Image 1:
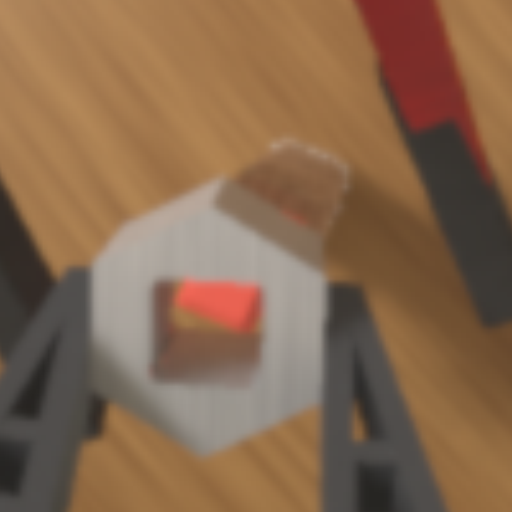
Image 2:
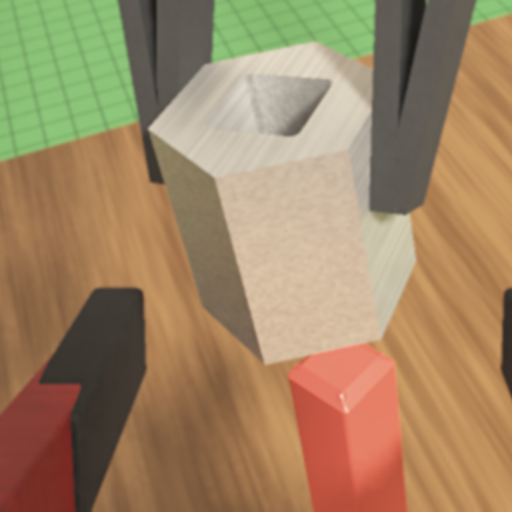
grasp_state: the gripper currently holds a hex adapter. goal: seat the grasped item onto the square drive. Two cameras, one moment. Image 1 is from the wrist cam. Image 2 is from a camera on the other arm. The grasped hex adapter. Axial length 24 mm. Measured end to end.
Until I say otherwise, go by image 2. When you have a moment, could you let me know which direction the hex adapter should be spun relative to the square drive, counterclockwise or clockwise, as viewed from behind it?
Clockwise

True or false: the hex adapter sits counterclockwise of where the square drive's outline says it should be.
True.

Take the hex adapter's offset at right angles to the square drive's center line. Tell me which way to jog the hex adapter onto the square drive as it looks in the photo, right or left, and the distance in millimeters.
Right, 2.1 millimeters

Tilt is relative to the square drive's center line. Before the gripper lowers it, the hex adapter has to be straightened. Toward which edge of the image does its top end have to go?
Right

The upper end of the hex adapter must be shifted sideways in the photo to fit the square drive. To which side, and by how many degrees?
Right, 2.8°

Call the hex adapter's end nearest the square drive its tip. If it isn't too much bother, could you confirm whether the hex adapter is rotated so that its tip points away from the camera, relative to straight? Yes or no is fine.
No

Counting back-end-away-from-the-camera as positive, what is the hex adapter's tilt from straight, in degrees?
3.2 degrees

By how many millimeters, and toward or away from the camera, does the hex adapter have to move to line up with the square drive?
1.8 mm away from the camera.
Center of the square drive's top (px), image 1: (226, 286)
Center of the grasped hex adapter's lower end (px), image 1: (220, 285)
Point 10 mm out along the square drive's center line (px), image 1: (215, 300)
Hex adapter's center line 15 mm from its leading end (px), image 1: (212, 314)
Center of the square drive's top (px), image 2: (340, 360)
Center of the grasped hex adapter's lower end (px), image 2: (310, 286)
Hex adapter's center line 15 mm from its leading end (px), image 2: (286, 177)
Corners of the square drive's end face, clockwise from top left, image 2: (293, 366), (336, 325), (386, 355), (343, 398)
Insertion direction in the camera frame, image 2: [0.10, 0.80, 0.59]
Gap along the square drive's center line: 15.0 mm
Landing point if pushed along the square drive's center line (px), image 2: (323, 375)
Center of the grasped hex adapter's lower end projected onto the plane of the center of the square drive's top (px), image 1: (236, 265)
